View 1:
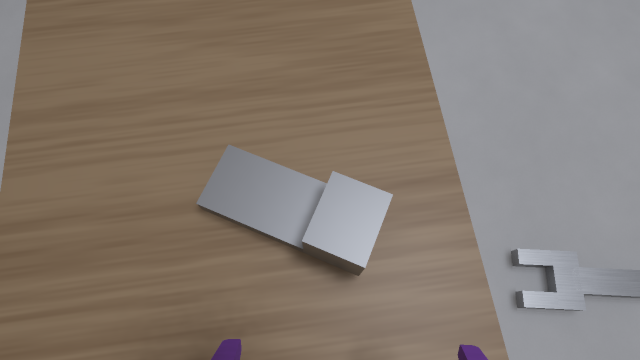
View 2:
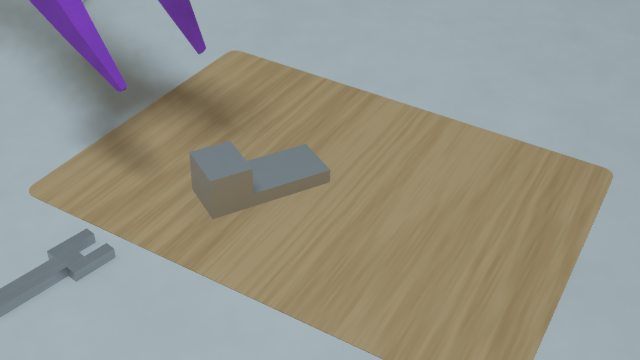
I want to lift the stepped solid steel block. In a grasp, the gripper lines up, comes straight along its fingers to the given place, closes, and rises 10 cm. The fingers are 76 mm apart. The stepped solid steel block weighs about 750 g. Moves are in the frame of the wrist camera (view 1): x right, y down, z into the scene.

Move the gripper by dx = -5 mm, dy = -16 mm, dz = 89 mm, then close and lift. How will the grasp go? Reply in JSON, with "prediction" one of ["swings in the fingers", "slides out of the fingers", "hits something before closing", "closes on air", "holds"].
{"prediction": "slides out of the fingers"}

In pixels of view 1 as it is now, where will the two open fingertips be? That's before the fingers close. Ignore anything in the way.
(263, 253) and (396, 256)

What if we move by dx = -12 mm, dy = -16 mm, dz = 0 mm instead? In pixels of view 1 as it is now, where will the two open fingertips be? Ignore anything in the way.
(207, 298) and (424, 304)

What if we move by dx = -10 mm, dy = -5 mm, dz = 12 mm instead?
(220, 318) and (421, 323)

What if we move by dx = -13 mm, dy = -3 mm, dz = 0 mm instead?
(202, 334) and (420, 340)

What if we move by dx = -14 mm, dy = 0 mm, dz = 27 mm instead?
(220, 318) and (403, 322)

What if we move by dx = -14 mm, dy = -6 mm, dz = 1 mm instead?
(203, 326) and (418, 331)
